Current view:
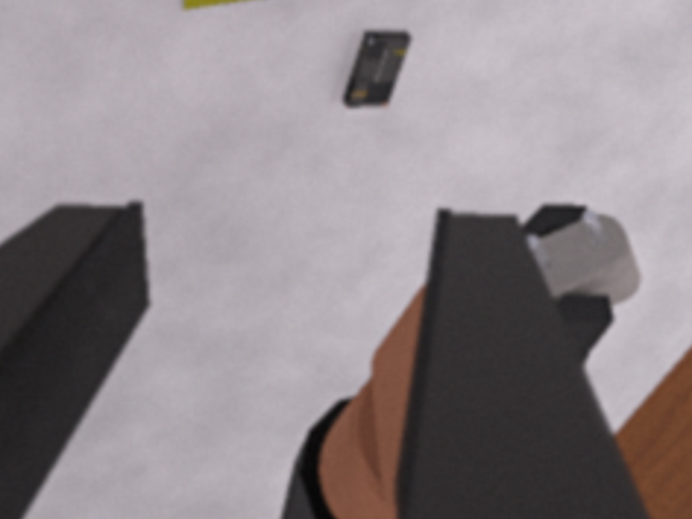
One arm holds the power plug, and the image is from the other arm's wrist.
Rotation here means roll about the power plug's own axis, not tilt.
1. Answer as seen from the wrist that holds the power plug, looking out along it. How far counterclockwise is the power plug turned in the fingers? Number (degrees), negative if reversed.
-10
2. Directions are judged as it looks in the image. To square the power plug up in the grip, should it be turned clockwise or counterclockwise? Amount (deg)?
clockwise, 10°
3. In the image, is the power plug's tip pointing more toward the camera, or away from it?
toward
